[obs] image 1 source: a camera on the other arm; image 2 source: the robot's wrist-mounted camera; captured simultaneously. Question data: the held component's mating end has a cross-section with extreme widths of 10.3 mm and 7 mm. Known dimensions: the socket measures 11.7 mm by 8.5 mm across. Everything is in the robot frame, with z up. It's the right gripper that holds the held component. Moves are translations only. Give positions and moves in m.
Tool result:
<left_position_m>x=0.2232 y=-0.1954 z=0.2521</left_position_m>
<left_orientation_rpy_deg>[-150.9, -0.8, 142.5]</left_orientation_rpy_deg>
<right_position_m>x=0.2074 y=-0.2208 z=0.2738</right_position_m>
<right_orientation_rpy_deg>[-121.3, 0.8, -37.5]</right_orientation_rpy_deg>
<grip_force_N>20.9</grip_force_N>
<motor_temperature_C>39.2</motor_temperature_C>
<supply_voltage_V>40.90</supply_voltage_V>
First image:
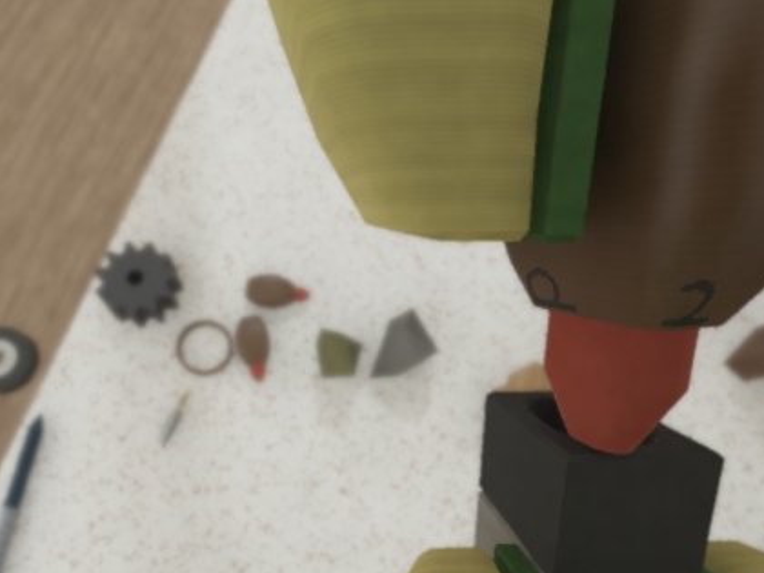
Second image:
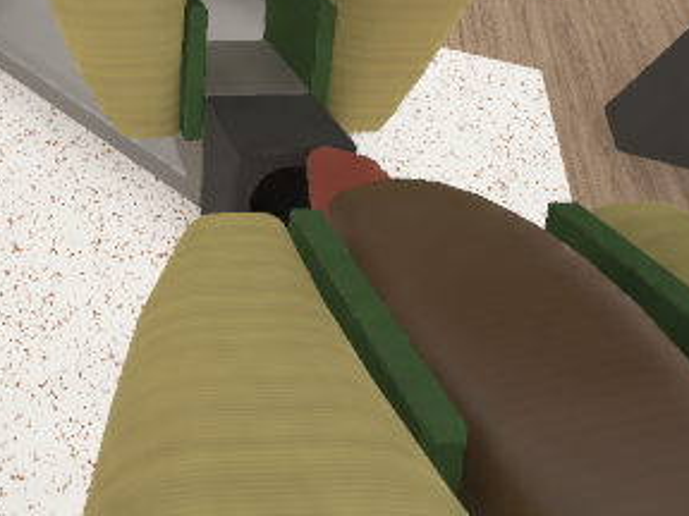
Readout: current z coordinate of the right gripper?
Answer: 0.2738 m
